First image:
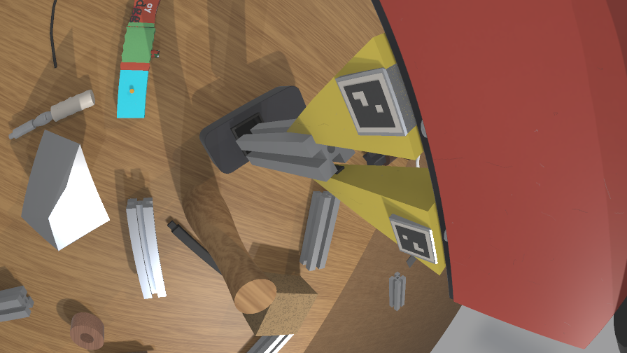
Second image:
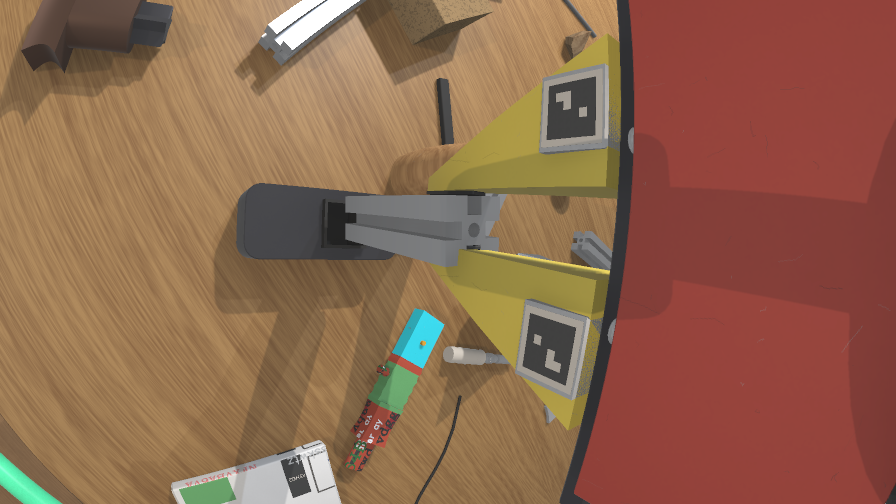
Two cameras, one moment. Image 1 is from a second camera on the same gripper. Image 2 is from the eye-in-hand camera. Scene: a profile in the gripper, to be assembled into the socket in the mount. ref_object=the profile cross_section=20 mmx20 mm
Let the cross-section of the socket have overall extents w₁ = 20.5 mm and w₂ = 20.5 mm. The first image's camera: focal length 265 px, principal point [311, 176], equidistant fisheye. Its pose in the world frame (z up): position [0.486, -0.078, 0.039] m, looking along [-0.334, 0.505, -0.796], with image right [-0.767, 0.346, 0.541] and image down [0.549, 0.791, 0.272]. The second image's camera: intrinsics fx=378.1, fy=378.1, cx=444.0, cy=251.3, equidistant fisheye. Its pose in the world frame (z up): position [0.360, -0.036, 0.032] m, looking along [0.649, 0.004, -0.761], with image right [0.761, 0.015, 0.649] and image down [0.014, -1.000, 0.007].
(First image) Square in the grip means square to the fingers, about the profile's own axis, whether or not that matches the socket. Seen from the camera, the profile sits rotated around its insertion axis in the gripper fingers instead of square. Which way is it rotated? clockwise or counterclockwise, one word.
counterclockwise
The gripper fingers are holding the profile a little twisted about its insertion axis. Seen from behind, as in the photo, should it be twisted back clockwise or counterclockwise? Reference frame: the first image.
Clockwise
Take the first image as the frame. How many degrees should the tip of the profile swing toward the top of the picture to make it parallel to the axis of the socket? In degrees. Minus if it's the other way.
8.5
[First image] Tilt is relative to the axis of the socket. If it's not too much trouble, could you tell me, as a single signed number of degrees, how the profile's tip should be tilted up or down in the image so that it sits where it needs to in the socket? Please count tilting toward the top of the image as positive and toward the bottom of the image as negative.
+8.5°
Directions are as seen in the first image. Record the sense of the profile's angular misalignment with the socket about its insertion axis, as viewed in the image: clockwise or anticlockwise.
anticlockwise
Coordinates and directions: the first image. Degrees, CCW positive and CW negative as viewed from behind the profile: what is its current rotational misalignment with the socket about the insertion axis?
5.0°
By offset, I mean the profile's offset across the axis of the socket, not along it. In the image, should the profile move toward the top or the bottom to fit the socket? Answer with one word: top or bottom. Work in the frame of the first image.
top
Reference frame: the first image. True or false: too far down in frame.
True
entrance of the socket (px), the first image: [252, 134]
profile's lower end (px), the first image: [255, 144]
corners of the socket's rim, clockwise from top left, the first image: [234, 129], [258, 115], [270, 139], [247, 154]
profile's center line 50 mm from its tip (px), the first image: [292, 145]
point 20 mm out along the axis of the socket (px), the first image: [263, 139]
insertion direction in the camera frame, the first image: [-0.54, -0.27, 0.80]
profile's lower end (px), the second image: [365, 217]
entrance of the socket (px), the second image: [346, 224]
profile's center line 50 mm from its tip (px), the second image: [418, 223]
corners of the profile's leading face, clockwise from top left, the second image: [345, 196], [384, 196], [384, 237], [345, 239]
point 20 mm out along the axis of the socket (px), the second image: [365, 221]
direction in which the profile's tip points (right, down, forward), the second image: [-0.57, -0.12, 0.81]
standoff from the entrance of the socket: 11 mm
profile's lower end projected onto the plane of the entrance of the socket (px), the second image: [354, 218]
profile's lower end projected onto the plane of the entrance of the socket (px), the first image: [249, 141]
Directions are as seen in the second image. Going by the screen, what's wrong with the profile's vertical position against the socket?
It's high
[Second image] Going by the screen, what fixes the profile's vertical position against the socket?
Bring it lower
